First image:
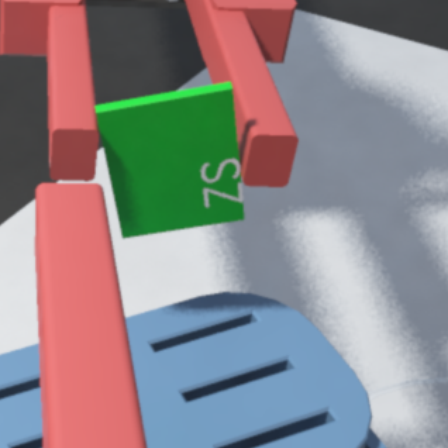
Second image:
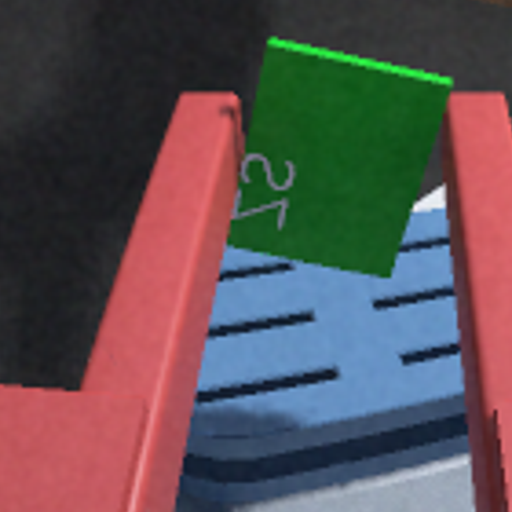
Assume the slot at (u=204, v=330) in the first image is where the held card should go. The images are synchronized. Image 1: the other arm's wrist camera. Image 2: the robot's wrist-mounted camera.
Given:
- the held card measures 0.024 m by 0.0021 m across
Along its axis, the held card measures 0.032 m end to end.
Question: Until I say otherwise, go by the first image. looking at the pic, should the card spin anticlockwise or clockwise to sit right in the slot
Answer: anticlockwise
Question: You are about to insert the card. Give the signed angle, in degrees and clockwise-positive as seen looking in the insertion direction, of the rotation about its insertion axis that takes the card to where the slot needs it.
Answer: -20°
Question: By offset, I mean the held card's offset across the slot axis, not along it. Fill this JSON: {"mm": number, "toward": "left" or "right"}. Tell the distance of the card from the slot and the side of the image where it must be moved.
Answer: {"mm": 6.1, "toward": "right"}
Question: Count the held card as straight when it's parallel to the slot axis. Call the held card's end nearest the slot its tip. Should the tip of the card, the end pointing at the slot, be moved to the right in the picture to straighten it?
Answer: No
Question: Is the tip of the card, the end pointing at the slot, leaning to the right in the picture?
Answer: Yes
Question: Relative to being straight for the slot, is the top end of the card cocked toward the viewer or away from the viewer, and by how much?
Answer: Toward the viewer, 5°
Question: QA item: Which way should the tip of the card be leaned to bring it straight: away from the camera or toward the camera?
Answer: The tip should be leaned 5° toward the camera.
